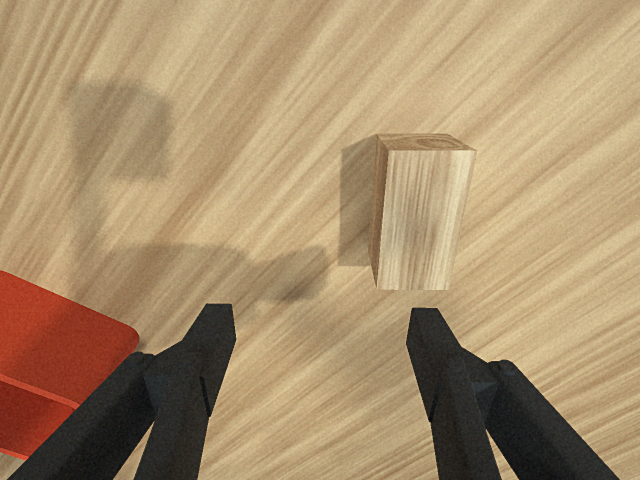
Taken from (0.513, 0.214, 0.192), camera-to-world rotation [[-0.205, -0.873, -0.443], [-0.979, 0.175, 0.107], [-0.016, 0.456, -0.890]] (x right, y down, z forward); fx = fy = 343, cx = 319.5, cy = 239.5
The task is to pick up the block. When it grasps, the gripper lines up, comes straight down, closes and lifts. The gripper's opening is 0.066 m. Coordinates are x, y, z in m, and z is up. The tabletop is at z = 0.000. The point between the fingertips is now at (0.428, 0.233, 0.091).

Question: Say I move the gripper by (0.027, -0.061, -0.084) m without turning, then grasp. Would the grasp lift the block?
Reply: Yes.
